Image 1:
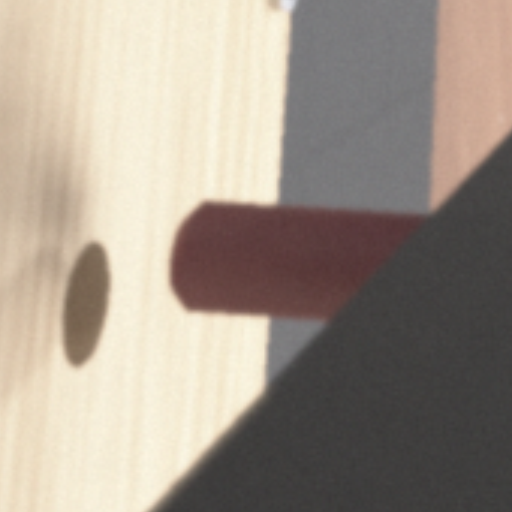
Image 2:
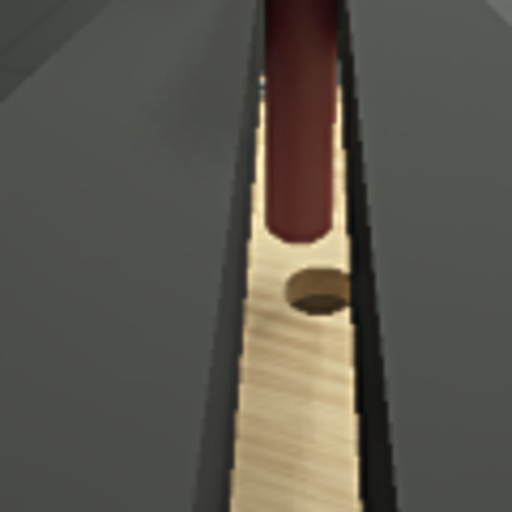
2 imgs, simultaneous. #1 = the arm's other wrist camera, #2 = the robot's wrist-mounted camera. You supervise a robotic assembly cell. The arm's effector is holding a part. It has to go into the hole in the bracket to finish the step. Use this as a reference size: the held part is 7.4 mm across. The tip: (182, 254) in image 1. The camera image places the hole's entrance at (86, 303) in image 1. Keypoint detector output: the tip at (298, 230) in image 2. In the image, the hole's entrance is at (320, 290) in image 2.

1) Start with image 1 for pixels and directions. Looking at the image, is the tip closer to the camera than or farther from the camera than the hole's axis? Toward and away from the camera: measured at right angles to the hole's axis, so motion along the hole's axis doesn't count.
farther
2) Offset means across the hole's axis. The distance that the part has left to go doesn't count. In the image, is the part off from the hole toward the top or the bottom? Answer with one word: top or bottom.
top
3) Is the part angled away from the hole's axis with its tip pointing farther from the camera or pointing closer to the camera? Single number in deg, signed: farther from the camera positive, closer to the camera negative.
-1
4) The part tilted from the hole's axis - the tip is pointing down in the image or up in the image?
up
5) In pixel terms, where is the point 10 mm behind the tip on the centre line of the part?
(330, 264)
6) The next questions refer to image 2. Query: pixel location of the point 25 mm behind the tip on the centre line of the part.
(301, 19)
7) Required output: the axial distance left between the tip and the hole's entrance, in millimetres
5.4 mm
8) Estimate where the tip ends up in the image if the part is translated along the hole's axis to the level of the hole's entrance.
(300, 273)
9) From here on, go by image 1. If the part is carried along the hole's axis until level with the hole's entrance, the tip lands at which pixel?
(102, 252)
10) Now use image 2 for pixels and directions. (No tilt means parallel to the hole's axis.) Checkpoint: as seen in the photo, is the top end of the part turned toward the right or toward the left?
right
